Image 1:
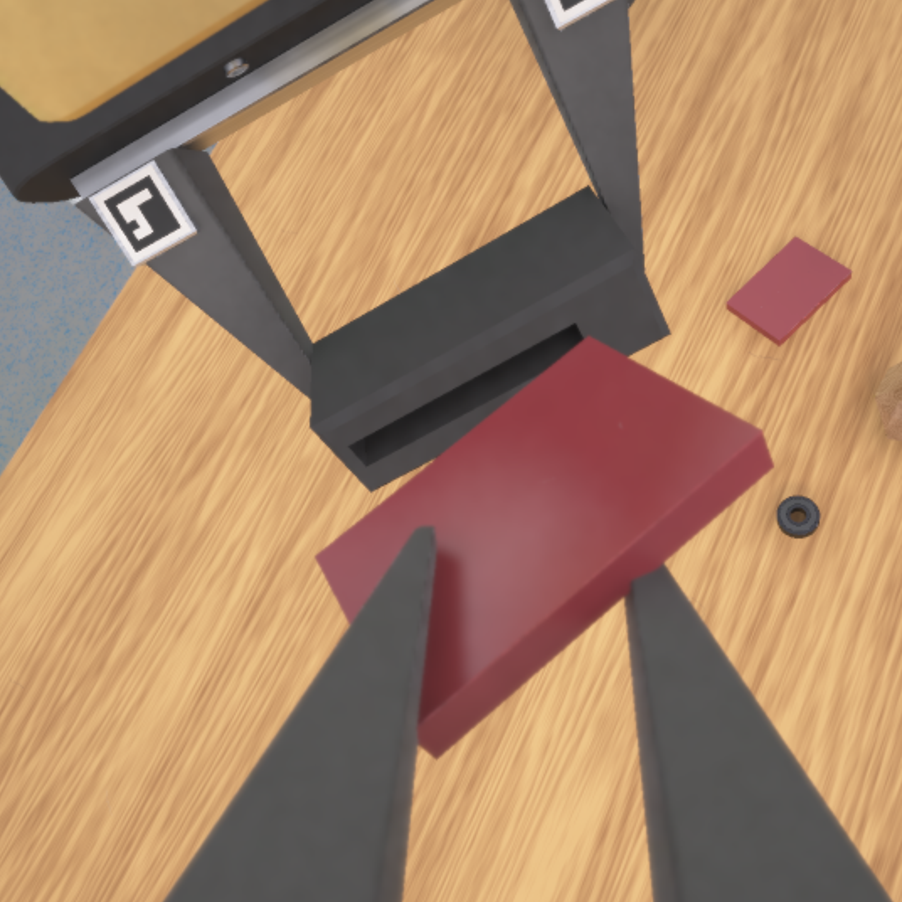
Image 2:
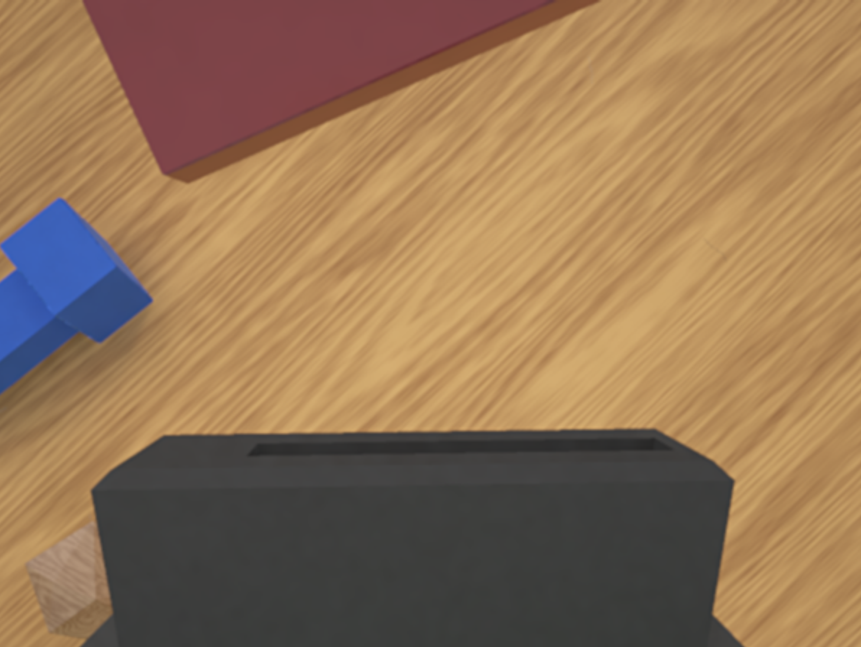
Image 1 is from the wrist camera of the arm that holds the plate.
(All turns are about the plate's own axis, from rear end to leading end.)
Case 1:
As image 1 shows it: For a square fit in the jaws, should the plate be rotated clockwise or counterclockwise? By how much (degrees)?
clockwise, 29°
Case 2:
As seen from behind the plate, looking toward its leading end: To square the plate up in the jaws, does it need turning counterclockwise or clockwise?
clockwise
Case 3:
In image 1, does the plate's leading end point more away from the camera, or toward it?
away
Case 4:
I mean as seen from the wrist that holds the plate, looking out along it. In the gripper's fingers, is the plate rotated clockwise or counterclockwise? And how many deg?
counterclockwise, 29°
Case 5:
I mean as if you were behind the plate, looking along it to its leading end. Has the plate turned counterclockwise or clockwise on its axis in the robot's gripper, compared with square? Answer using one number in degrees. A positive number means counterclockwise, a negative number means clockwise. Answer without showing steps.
29
